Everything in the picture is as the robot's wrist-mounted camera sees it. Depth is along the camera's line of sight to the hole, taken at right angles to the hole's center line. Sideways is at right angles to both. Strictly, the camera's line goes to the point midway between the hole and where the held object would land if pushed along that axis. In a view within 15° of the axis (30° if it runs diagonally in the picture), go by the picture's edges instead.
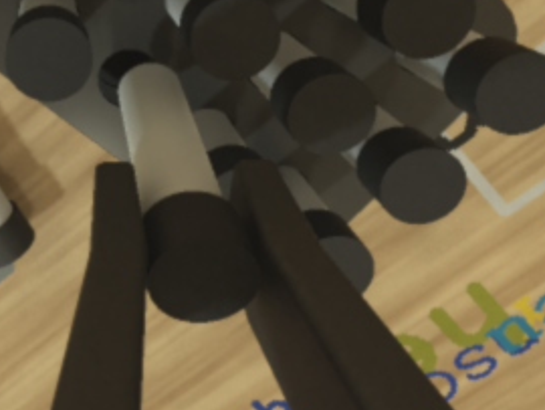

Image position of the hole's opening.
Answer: [128, 79]

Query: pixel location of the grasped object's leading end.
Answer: [148, 88]

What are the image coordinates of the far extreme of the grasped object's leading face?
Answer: [157, 110]

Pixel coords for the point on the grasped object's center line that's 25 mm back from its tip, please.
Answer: [166, 151]

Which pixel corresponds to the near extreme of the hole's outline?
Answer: [117, 51]

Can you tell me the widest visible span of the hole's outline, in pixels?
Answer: 63 px

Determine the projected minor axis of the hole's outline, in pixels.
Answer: 59 px

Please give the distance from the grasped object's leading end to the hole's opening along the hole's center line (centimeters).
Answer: 0.98 cm

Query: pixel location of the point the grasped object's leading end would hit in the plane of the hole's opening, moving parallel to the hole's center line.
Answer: [142, 74]

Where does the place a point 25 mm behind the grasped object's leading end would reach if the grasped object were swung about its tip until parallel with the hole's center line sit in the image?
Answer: [167, 133]

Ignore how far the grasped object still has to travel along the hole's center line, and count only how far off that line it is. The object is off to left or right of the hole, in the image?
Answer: Right

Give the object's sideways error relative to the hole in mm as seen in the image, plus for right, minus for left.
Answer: +3.5 mm

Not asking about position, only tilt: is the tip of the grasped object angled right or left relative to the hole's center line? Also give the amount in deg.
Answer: right, 3.4°

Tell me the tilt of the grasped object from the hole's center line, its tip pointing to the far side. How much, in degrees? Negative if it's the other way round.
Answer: -8.2

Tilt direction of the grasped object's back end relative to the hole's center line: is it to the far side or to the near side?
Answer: far side
